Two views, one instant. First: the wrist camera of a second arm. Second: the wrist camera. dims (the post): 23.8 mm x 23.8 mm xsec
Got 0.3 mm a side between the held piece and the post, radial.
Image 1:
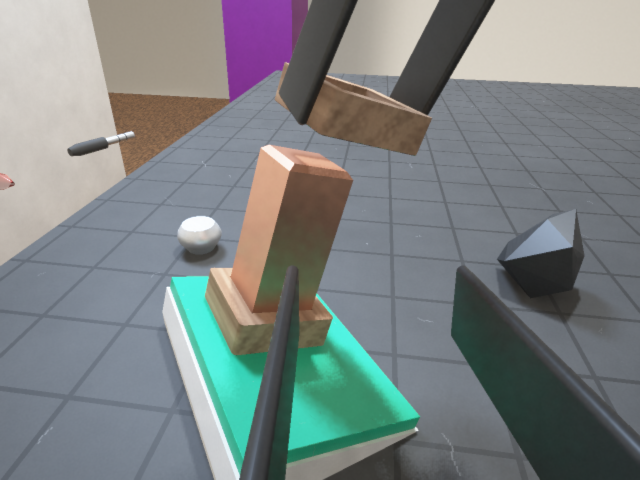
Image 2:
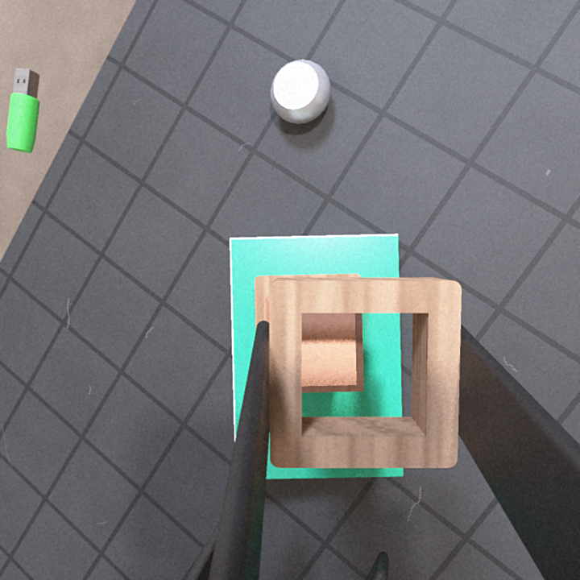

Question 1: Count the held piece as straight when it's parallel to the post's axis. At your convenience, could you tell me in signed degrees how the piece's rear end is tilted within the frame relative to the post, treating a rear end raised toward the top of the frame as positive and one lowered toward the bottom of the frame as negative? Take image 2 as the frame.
-4°
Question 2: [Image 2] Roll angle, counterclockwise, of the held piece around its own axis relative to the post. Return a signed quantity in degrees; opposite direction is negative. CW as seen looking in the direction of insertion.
-1
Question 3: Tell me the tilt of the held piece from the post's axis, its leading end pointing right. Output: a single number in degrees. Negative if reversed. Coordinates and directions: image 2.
-1
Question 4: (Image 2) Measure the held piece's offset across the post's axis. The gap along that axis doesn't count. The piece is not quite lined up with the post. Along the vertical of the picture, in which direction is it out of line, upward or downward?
Downward
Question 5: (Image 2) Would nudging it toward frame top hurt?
No
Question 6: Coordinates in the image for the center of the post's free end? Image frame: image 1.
(307, 158)
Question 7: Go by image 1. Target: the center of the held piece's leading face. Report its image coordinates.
(343, 127)
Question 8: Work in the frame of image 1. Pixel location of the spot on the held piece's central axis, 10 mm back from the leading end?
(353, 97)
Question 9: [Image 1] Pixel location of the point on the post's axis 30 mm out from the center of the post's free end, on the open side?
(333, 64)
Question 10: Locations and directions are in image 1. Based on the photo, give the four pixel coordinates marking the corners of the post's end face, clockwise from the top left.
(269, 144), (319, 153), (347, 171), (294, 163)
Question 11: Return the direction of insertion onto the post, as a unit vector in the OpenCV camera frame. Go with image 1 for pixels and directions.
[-0.28, 0.89, 0.36]
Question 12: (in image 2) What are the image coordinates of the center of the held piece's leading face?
(356, 361)
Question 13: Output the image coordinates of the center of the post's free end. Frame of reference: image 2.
(314, 345)
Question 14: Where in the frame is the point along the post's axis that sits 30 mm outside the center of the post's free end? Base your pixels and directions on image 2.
(321, 363)
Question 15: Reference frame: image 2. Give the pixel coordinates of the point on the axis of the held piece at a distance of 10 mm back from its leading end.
(362, 372)
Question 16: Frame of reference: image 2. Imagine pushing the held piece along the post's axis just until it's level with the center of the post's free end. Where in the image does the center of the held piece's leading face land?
(350, 354)
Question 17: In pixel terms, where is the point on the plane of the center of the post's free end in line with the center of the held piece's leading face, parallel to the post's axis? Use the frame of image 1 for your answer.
(332, 163)
